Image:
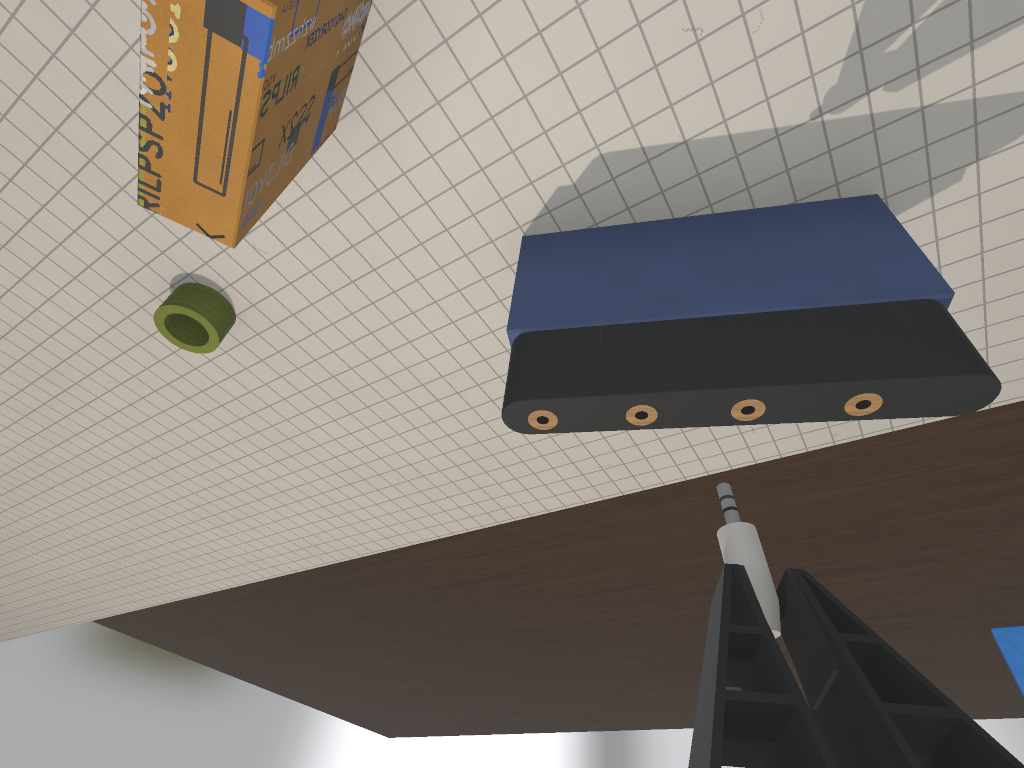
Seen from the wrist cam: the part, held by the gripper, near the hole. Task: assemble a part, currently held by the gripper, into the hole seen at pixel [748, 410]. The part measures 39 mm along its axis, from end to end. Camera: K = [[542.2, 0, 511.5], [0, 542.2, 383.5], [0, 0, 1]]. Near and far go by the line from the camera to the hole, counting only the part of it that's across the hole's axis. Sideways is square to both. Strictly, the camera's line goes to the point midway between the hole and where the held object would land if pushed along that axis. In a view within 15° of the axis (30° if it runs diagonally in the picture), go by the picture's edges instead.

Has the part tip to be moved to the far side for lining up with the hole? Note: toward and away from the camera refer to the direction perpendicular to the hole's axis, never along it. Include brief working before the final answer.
Tip at [722, 485], hole at [748, 410]
Gap along the axis ≈ 28.8 mm
Pushed straight in, it lands at [707, 406]
Its miss has a component of 11.3 px to the near side
Scale that way ≈ 2.13 px/mm
Offset = 11.3 / 2.13 = 5.3 mm
Answer: Yes
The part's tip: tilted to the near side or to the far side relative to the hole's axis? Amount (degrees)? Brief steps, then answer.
Tip at [722, 485]
20 mm back along its center line: [742, 553]
If it were straight, that would be at [736, 553]
The difference has a component of 1.2 px to the far side
At about 2.0 px/mm, that's 1.2 / 2.0 = 0.6 mm
Its rear end leans asin(0.6 / 20) = 2° that way, so its tip points to the near side
Answer: 2° to the near side
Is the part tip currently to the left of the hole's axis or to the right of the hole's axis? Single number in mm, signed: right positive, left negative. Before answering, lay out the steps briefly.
Tip at [722, 485], hole at [748, 410]
Gap along the axis ≈ 28.8 mm
Pushed straight in, it lands at [707, 406]
Its miss has a component of 39.1 px left
Scale that way ≈ 3.47 px/mm
Offset = 39.1 / 3.47 = 11.3 mm
Answer: -11.3
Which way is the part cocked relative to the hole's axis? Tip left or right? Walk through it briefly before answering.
Tip at [722, 485]
20 mm back along its center line: [742, 553]
If it were straight, that would be at [736, 553]
The difference has a component of 5.8 px right
At about 4.32 px/mm, that's 5.8 / 4.32 = 1.3 mm
Its rear end leans asin(1.3 / 20) = 4° that way, so its tip points left
Answer: Left
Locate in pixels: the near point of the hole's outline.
[747, 405]
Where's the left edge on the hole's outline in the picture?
[740, 411]
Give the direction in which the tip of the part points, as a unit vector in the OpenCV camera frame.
[0.03, -0.72, 0.70]
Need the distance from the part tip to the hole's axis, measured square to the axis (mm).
12.5
